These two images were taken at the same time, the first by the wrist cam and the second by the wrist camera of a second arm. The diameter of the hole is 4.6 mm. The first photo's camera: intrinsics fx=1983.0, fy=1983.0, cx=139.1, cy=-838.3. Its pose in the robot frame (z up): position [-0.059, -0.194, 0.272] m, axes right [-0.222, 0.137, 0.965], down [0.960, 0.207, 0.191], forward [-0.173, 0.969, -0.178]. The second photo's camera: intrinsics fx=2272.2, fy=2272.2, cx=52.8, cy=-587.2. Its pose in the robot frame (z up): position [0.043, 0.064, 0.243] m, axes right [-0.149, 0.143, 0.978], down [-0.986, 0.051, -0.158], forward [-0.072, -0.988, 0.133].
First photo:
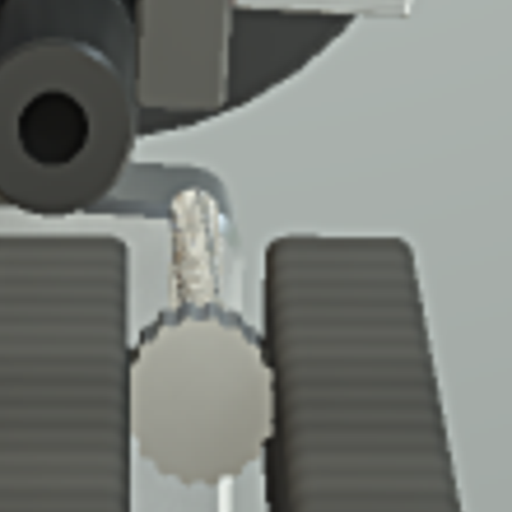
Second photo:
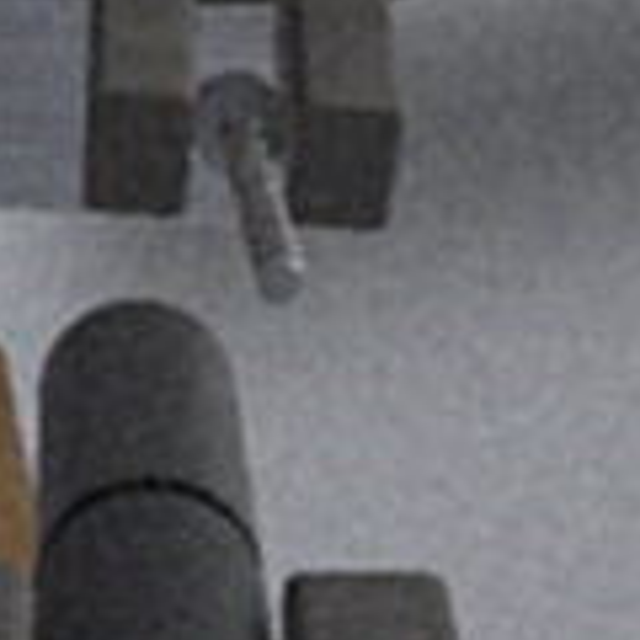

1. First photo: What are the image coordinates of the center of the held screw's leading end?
(193, 213)
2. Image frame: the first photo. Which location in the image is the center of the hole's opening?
(53, 128)
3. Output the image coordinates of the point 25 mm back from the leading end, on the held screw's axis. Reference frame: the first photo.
(199, 383)
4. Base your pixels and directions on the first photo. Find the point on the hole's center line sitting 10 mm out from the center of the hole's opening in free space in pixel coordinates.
(47, 178)
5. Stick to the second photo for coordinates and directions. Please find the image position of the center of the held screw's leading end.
(281, 283)
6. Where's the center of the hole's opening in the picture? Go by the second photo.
(136, 391)
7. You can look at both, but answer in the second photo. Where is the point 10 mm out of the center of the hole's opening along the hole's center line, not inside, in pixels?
(131, 306)
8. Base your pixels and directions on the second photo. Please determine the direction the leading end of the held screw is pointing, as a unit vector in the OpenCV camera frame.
[0.02, 0.06, -1.00]
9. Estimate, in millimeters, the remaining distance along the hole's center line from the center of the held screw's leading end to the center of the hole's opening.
10.4 mm
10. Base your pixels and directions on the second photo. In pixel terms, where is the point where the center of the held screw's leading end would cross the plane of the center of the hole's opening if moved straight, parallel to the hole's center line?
(299, 370)
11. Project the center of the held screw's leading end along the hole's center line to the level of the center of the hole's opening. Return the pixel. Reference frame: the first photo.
(188, 158)
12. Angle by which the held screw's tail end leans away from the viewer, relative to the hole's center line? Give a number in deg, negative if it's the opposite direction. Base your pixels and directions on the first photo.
-1
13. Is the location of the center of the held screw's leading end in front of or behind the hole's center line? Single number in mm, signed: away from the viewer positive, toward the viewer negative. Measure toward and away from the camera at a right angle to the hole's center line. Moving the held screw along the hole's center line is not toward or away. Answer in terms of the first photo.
1.8
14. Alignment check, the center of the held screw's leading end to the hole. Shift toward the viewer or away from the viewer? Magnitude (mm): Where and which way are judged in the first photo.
toward, 1.8 mm
